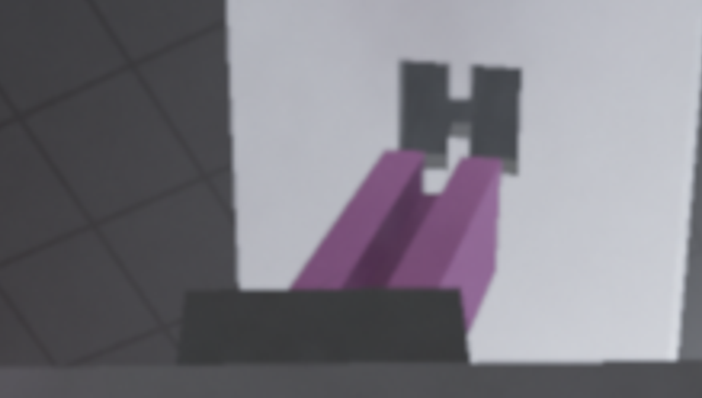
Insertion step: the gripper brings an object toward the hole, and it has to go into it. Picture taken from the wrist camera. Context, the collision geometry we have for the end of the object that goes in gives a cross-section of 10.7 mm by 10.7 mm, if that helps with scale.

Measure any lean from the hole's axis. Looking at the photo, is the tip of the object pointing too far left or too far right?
It's pointing too far right.

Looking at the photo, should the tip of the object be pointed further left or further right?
It should be pointed further left.

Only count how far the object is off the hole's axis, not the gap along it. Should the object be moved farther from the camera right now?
No

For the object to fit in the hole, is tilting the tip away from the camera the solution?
No

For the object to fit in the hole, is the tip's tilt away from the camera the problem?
Yes

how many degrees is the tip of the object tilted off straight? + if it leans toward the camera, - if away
-10°
